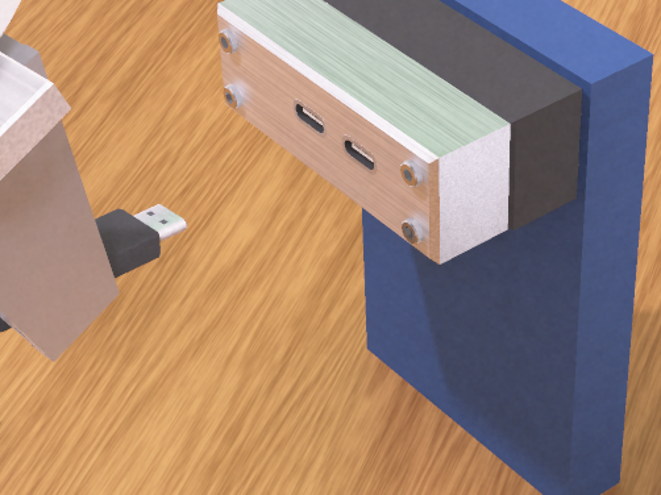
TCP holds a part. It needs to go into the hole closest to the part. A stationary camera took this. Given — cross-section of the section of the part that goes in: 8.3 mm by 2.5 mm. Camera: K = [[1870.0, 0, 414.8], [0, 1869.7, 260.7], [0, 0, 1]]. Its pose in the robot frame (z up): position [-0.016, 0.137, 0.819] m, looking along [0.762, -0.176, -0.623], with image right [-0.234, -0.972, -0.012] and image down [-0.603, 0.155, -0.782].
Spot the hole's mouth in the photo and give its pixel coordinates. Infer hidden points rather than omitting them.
(359, 154)
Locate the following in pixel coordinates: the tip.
(172, 216)
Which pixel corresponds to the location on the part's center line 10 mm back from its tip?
(126, 238)
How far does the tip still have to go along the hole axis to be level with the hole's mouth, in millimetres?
40.6 mm
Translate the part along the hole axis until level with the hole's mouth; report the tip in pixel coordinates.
(357, 131)
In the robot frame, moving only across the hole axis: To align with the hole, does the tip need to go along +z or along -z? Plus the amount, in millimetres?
5.0 mm -z
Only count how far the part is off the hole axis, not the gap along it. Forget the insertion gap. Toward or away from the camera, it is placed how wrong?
Too much toward the camera
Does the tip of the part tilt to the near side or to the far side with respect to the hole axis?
far side
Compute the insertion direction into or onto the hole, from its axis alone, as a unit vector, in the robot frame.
[0.43, -0.90, 0.00]
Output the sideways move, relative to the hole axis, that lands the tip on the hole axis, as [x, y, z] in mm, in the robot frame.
[-0.3, -0.1, -5.0]
